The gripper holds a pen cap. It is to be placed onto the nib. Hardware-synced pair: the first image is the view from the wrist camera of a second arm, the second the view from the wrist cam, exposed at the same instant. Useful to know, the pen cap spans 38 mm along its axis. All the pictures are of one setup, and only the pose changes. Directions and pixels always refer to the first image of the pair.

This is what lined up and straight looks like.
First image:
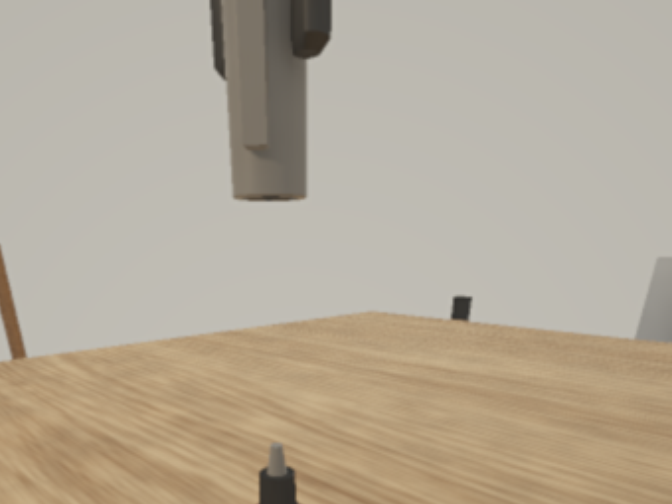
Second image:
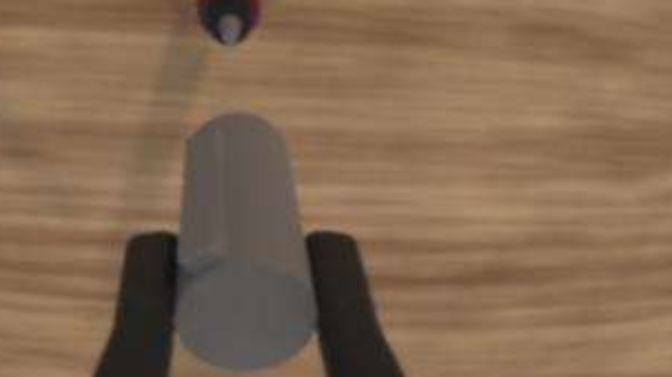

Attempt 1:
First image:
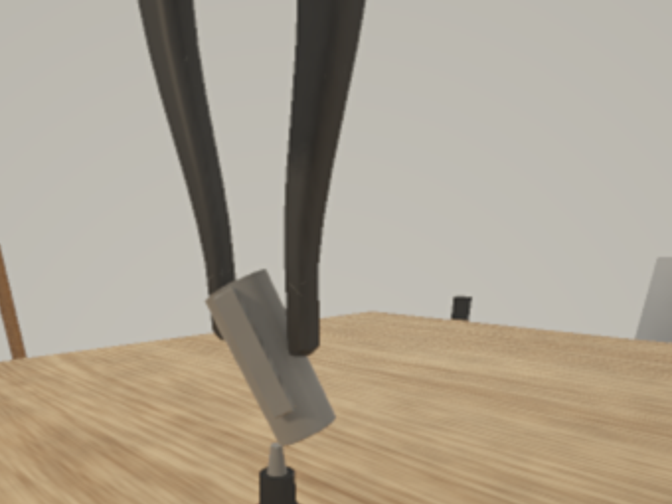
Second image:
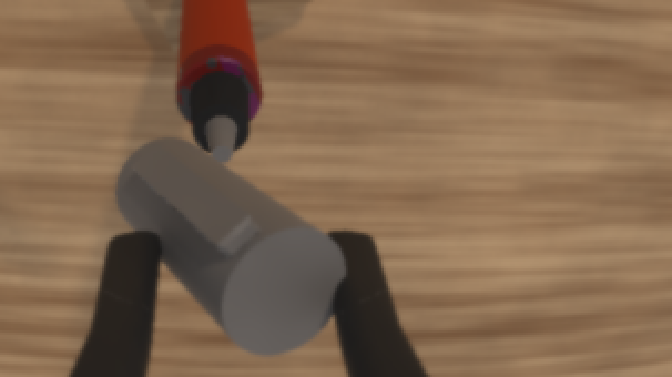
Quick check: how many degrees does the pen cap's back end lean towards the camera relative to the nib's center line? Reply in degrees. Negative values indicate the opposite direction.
-8

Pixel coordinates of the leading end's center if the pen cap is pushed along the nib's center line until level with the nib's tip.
(307, 451)

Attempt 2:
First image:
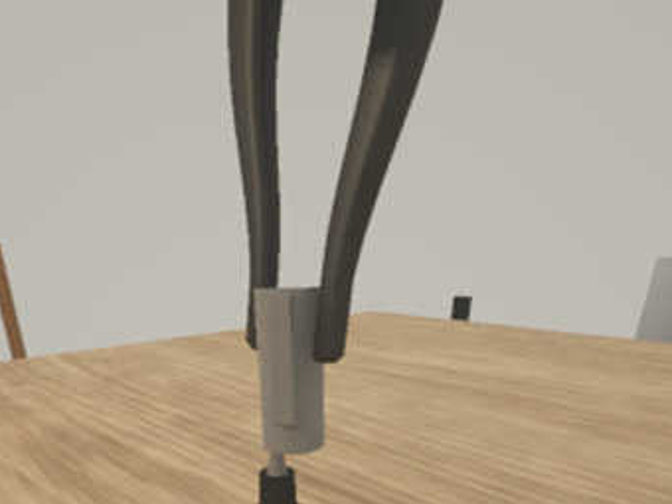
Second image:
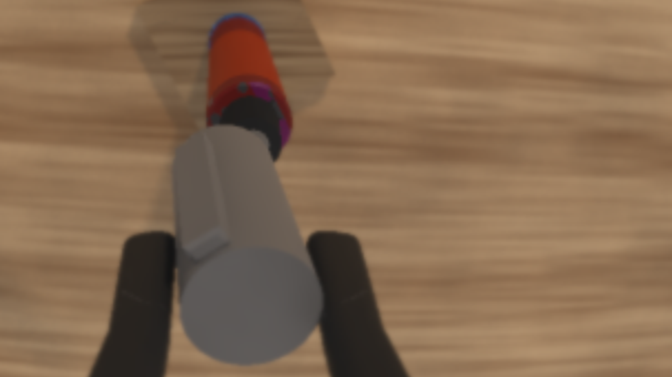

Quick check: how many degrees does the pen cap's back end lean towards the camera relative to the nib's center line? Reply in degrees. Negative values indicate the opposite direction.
-5

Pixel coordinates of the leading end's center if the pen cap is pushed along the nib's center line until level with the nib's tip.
(294, 448)

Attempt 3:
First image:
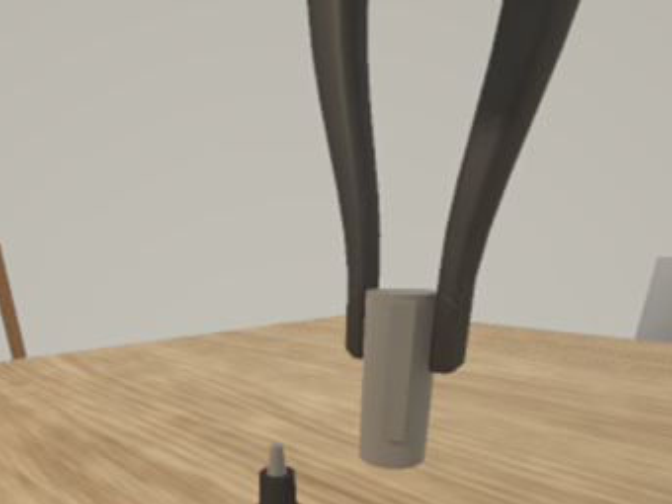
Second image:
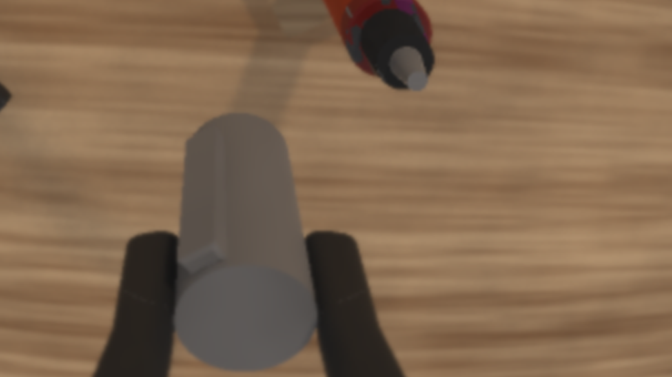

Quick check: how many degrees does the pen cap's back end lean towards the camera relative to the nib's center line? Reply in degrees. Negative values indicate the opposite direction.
0

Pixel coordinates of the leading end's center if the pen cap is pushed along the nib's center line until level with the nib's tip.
(390, 459)

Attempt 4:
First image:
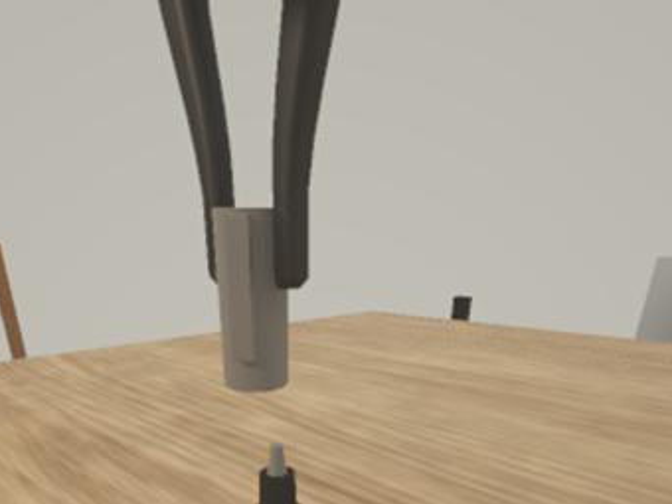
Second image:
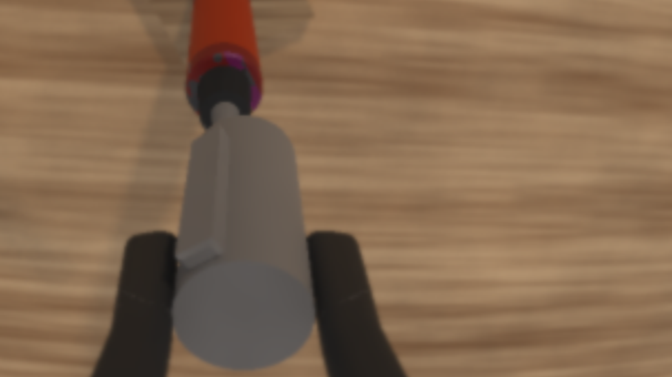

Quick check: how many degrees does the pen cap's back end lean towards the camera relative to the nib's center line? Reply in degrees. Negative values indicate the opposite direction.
+2

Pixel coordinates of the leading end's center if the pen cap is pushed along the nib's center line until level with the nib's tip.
(259, 446)

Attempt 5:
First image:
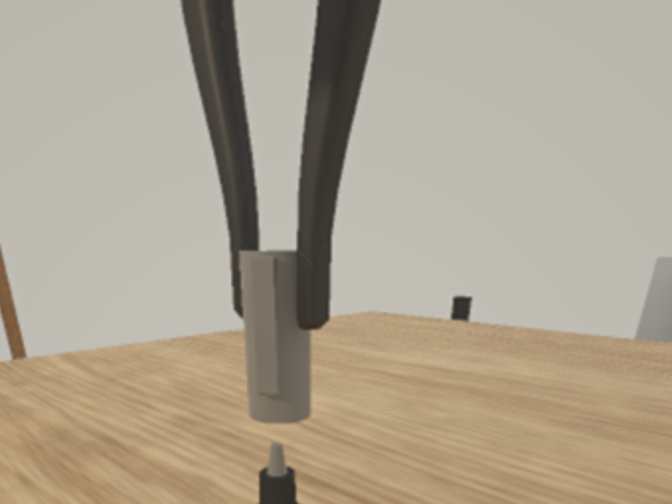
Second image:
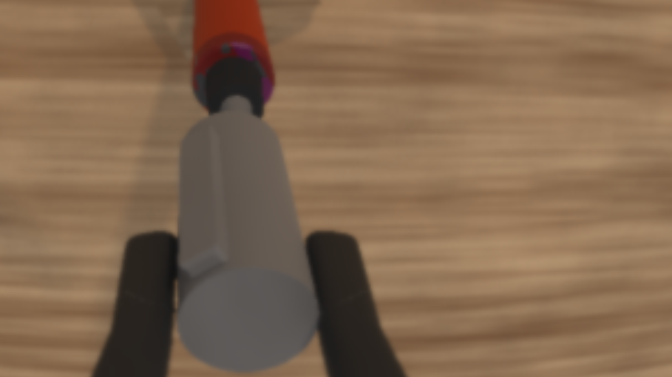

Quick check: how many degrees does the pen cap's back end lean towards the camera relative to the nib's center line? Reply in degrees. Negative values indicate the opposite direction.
-1

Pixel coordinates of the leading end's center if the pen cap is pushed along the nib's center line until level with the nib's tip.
(280, 446)
